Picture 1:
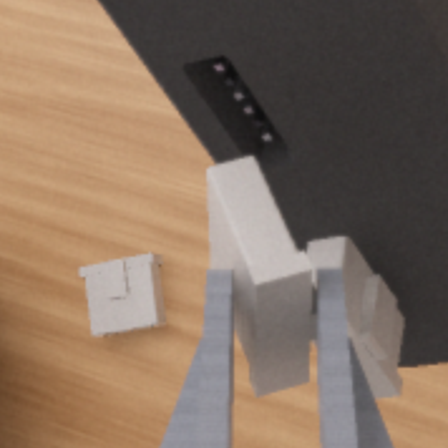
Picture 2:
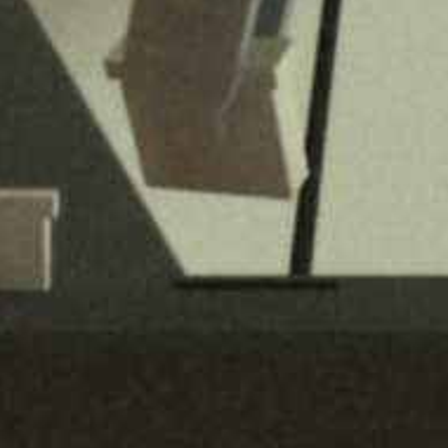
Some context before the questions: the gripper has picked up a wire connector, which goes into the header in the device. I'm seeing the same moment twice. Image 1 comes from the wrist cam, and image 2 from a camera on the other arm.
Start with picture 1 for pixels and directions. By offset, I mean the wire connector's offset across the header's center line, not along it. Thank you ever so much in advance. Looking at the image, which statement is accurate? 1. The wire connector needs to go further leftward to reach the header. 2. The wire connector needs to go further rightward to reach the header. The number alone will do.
1
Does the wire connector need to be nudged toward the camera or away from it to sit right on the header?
Toward it
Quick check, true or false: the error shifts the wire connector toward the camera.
False
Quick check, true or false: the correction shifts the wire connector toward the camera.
True
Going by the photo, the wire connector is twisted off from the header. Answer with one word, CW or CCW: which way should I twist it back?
CCW
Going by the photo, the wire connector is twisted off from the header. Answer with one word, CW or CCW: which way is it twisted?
CW
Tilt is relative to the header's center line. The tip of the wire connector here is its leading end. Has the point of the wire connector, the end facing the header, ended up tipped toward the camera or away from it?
Away from it
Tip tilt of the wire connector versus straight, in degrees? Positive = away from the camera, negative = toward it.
+6.6°
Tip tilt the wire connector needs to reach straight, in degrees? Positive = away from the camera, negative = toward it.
-6.6°
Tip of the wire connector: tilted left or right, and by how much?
Left by 28.3°
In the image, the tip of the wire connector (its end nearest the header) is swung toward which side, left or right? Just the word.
left
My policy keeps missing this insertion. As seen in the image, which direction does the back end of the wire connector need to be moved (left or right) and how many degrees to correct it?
Left, 28.3 degrees
